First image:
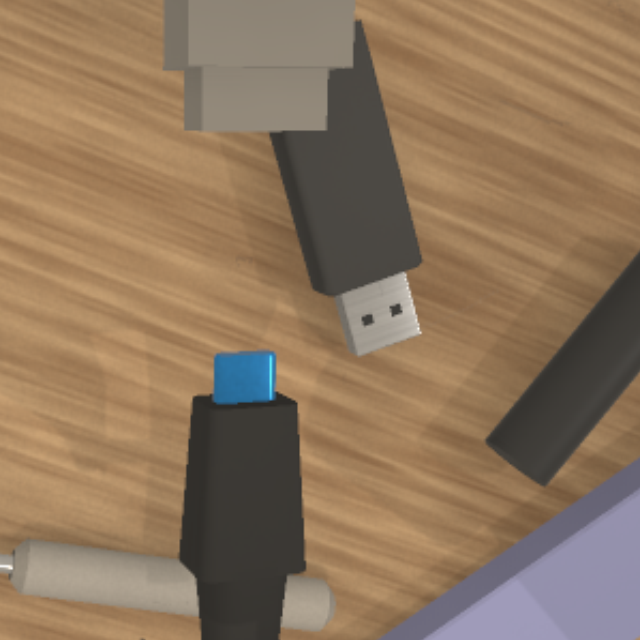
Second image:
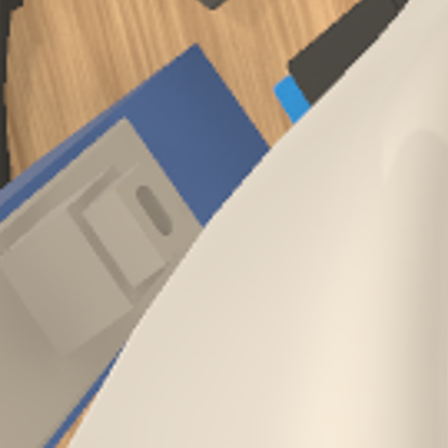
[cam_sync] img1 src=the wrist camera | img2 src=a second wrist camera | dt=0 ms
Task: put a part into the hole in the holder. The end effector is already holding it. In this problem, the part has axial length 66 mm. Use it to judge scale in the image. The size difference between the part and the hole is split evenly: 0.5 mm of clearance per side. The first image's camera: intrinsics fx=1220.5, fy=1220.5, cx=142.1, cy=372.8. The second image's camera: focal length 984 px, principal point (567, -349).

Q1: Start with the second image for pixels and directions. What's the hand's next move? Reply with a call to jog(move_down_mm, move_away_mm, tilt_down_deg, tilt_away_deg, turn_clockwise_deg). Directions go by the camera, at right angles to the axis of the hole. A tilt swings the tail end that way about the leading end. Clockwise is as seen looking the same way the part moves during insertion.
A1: jog(1.0, -3.4, 0, 0, -6)
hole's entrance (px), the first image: (253, 130)
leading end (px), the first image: (245, 353)
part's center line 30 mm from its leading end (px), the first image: (241, 594)
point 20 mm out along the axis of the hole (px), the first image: (250, 310)
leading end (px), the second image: (287, 106)
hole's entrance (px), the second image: (154, 210)
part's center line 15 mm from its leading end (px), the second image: (361, 52)
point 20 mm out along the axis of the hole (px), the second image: (252, 139)
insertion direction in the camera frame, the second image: [-0.79, 0.60, 0.10]
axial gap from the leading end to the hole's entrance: 25.6 mm
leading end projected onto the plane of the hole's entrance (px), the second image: (164, 195)
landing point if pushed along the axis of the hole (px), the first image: (249, 130)
